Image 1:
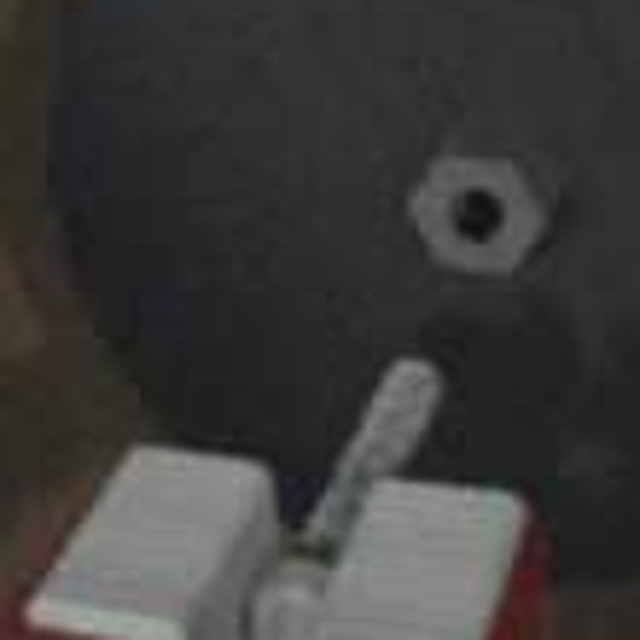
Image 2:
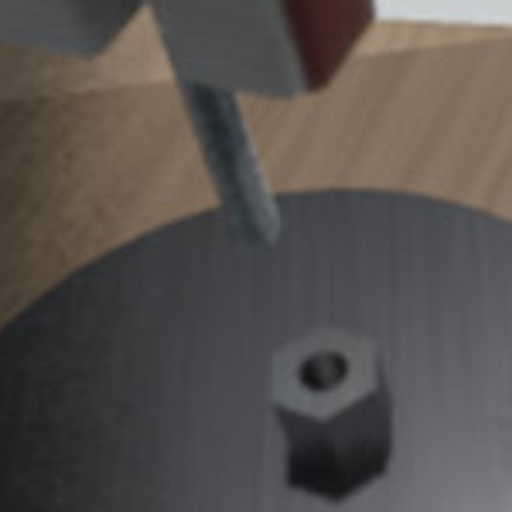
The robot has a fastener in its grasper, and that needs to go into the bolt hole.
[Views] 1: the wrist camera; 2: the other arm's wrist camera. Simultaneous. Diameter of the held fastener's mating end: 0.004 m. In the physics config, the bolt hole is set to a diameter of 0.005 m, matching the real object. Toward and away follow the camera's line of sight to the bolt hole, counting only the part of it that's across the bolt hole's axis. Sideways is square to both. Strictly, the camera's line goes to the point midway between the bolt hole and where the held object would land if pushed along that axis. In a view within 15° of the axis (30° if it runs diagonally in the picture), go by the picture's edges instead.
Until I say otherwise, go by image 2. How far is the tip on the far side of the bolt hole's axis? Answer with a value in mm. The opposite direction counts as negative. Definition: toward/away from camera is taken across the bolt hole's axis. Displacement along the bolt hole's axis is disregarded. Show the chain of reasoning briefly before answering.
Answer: Image 2: tip at [256, 233], bolt hole at [323, 371]
Image 1: tip at [414, 381], bolt hole at [475, 215]
Let g be the gap along the axis, d the offset away from image 2's camera, and s the offset to the right in image 2
s ≈ -1.4 mm
In image 2 it looks 12.5 mm out along the axis: 0.64 g + 0.77 d + 0.01 s = 12.5
In image 1 it looks 1.4 mm across the axis (right is positive): -0.93 d + 0.37 s = 1.4
Solving: g = 22.0 mm, d = -2.1 mm
Answer: -2.1
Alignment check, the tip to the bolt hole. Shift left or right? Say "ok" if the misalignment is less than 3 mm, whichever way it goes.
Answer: ok
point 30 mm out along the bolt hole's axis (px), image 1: [378, 408]
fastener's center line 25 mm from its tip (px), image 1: [316, 585]
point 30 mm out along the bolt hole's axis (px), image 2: [243, 141]
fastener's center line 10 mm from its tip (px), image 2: [225, 143]
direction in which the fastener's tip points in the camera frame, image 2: [0.06, 0.65, 0.76]
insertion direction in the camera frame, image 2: [0.07, 0.64, 0.77]
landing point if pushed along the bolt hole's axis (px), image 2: [314, 392]
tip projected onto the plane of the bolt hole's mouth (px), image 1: [481, 243]
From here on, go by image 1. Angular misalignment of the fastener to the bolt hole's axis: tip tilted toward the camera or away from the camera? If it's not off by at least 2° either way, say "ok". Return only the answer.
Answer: ok
